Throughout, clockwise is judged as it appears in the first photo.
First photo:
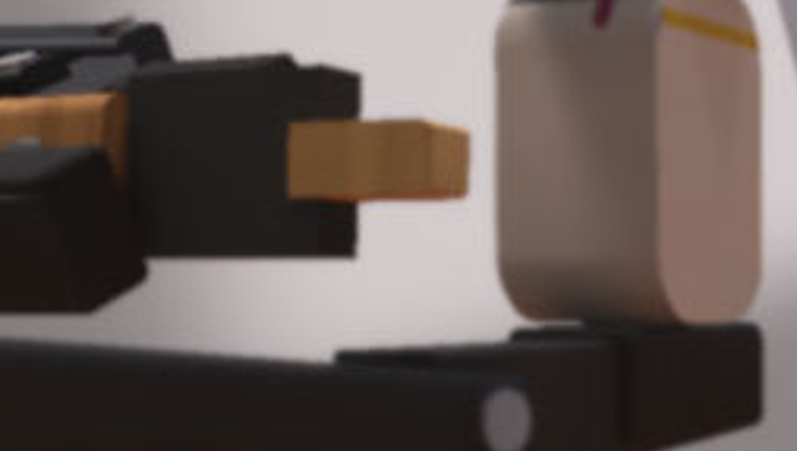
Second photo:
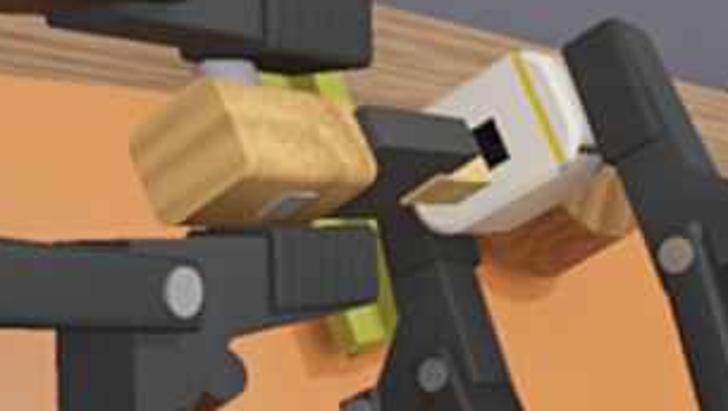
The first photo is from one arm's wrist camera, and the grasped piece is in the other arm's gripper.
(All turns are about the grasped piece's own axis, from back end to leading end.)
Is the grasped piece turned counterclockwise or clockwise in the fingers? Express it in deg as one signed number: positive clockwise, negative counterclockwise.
27

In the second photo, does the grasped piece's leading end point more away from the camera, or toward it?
away
